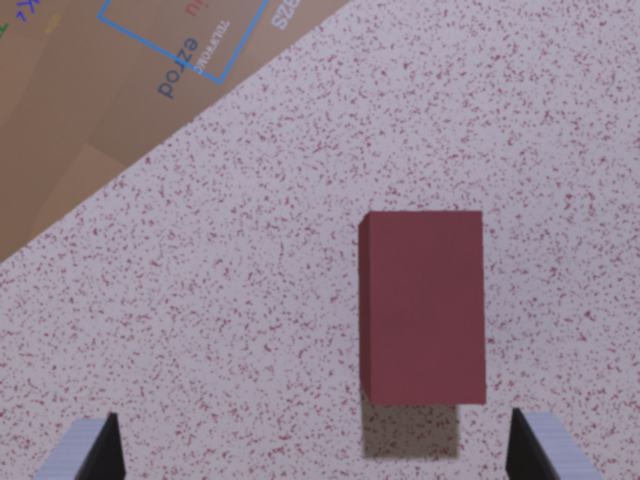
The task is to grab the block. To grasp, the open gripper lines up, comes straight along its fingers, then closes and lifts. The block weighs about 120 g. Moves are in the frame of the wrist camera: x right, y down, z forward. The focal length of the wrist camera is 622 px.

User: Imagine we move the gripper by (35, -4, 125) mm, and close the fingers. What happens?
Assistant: It's held firmly, and lifts cleanly.

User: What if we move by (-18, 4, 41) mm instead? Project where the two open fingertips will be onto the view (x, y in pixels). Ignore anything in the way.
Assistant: (99, 401) and (375, 397)

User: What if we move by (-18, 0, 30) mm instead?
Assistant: (84, 397) and (384, 393)

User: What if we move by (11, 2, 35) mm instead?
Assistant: (221, 398) and (508, 395)

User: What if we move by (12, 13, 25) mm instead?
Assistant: (219, 466) and (529, 462)
